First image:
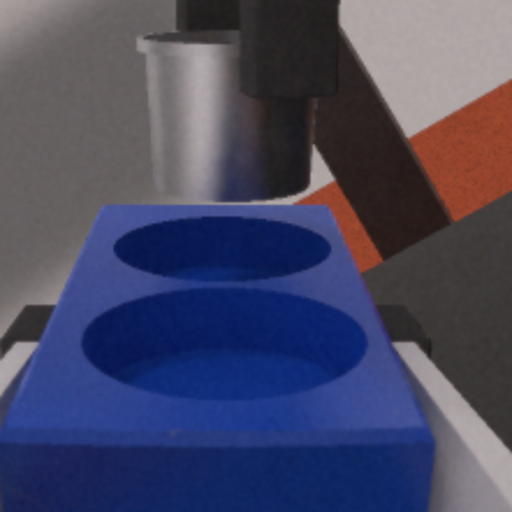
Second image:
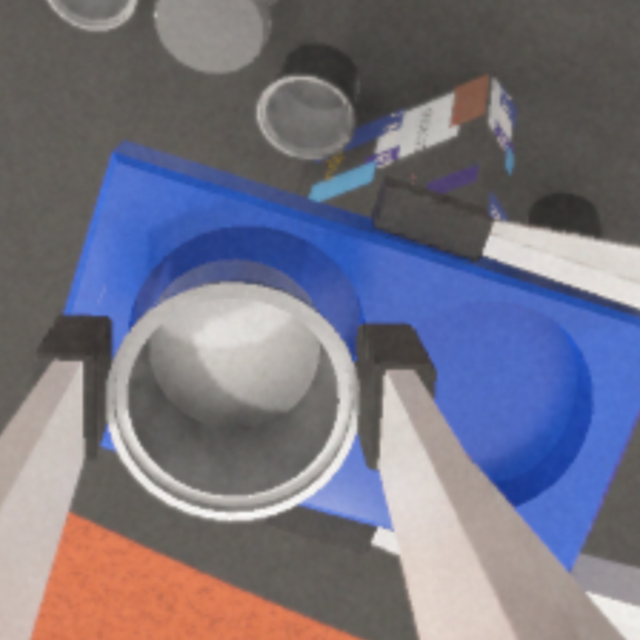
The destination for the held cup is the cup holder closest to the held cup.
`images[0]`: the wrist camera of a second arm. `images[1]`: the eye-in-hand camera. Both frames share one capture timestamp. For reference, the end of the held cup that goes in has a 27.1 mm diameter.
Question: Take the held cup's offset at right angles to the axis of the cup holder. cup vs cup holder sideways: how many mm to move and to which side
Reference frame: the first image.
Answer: 1.6 mm, left
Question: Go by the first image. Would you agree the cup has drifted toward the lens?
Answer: No
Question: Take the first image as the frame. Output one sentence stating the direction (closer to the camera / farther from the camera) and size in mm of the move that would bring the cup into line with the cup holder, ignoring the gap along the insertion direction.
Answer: Move it 2.6 mm closer to the camera.
